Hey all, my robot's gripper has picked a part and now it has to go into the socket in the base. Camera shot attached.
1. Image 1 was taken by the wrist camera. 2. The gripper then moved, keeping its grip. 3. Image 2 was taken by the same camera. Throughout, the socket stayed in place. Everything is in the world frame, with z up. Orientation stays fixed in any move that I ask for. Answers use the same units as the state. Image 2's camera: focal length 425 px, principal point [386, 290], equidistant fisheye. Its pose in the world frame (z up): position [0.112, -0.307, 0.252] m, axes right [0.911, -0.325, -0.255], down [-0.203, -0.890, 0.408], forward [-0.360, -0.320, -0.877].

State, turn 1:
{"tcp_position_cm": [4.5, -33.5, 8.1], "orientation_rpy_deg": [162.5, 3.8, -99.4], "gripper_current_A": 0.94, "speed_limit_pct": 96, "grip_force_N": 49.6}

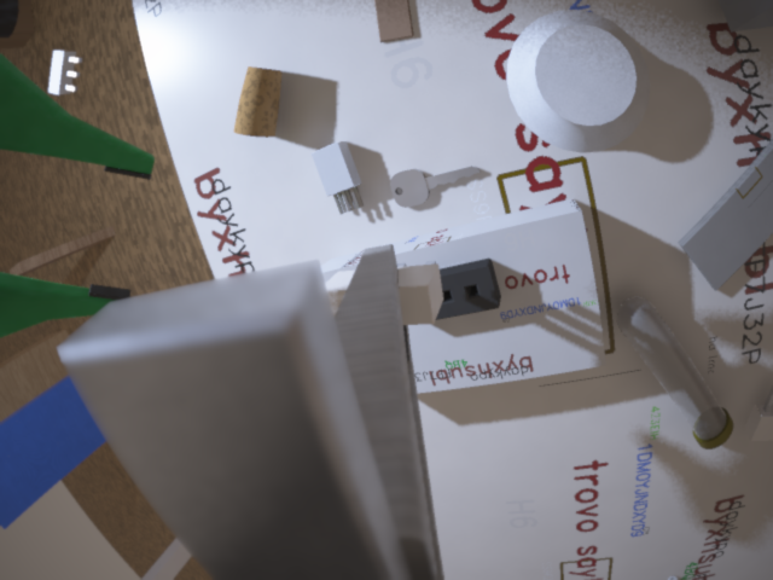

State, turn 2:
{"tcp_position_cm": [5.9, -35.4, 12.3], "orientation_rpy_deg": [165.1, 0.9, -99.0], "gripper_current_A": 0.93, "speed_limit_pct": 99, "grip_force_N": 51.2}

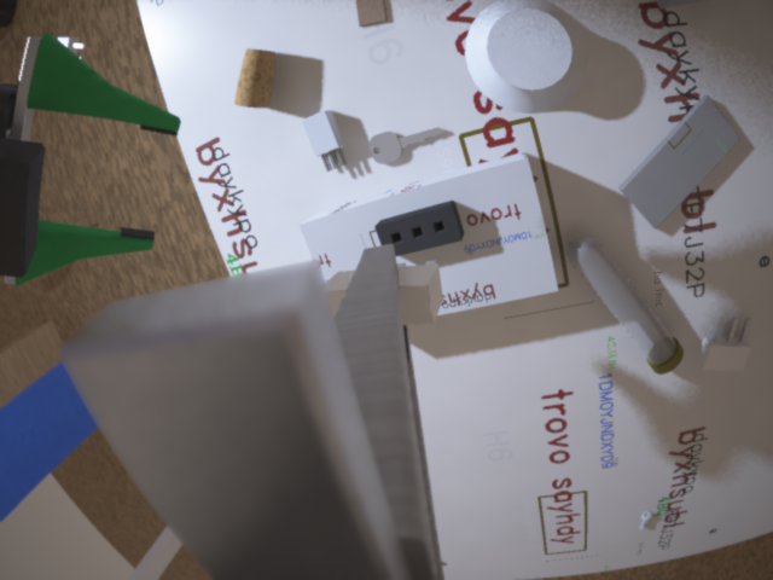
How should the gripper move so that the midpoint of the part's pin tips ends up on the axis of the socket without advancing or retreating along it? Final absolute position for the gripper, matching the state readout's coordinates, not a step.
[5.3, -35.6, 12.3]
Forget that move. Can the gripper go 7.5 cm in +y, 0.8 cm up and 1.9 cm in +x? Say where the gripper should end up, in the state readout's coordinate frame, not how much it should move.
[7.8, -27.9, 13.1]
